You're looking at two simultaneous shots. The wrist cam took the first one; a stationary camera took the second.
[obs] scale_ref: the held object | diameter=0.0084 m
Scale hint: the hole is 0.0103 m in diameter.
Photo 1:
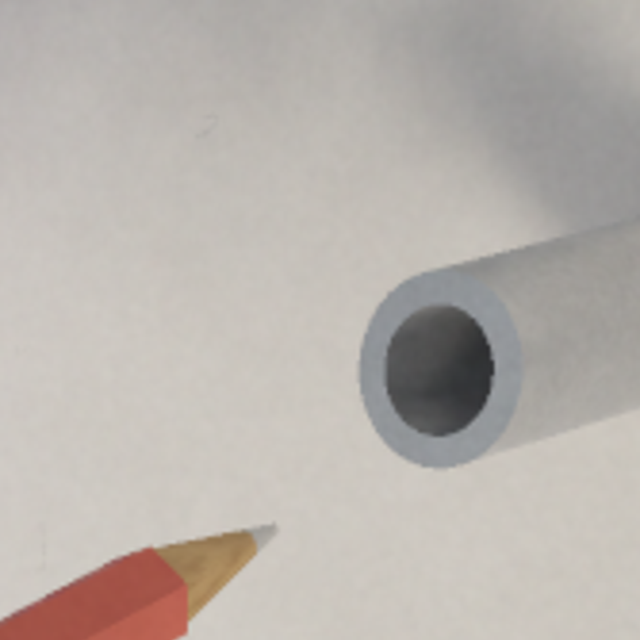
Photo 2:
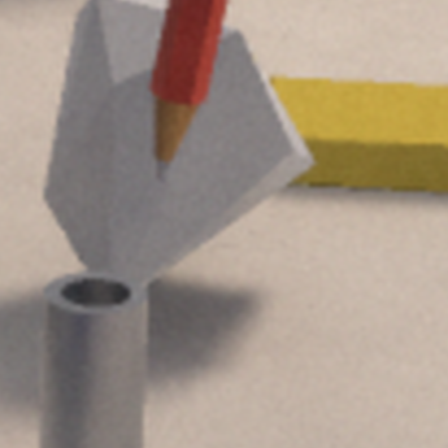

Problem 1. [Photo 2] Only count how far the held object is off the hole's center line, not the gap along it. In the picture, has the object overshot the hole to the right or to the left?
It has overshot to the right.

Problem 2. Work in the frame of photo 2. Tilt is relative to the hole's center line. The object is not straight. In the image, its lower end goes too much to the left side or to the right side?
left

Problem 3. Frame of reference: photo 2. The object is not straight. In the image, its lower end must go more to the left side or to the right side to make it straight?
right
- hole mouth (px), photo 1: (437, 371)
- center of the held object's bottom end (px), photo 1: (274, 528)
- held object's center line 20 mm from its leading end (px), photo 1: (87, 630)
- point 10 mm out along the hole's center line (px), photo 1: (351, 395)
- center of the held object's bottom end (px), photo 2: (159, 179)
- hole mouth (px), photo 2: (95, 292)
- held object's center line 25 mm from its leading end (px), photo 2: (193, 19)
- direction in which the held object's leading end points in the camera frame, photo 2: [-0.20, 0.94, 0.29]
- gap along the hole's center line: 17.9 mm
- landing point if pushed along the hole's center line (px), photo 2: (155, 293)
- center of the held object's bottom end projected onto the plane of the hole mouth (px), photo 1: (428, 479)

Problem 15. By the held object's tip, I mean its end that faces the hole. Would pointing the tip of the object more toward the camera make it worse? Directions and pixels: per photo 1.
Yes

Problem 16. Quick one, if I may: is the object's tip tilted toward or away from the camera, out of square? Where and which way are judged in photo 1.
Toward

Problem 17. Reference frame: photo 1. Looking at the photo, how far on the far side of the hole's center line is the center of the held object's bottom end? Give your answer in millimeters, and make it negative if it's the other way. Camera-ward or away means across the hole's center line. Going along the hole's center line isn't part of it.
+3.0

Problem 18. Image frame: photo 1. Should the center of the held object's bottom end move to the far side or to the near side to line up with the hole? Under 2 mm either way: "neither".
near side
